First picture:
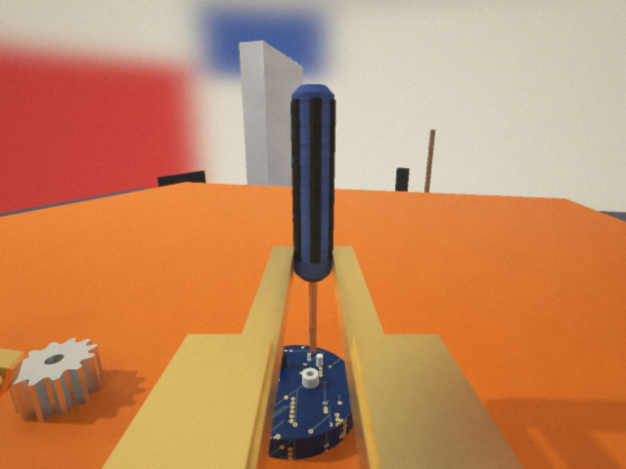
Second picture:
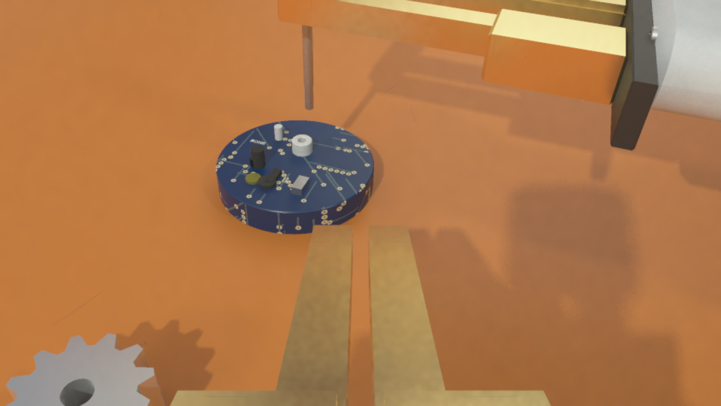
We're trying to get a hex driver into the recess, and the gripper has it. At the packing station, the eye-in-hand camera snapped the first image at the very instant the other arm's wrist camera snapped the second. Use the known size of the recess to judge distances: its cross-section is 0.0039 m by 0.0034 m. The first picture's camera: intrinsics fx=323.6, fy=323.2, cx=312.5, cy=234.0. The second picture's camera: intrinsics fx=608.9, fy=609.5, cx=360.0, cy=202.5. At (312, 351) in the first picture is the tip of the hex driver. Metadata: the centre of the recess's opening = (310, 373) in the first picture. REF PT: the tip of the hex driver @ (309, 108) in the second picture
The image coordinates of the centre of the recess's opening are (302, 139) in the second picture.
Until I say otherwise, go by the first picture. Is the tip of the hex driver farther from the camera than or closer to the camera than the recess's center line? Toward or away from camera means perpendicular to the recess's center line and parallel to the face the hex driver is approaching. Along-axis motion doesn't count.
Closer

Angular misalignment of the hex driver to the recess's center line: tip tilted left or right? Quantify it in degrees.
0 deg

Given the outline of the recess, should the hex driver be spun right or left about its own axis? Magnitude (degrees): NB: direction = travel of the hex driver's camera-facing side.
Hard to tell from this view: probably between 17 deg left and 14 deg right. I'd look again from closer, or from another side.

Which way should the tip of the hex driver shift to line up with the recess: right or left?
Left

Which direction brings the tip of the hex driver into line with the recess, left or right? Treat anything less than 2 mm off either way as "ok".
ok
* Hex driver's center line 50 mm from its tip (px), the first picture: (312, 249)
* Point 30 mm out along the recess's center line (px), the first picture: (310, 318)
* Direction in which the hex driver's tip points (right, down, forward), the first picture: [0.00, 0.96, 0.28]
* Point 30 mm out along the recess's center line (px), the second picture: (299, 71)
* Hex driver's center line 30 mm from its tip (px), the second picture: (307, 34)
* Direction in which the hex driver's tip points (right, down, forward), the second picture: [-0.03, 0.77, 0.64]
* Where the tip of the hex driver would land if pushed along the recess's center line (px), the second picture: (309, 139)
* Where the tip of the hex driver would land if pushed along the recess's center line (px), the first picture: (312, 377)
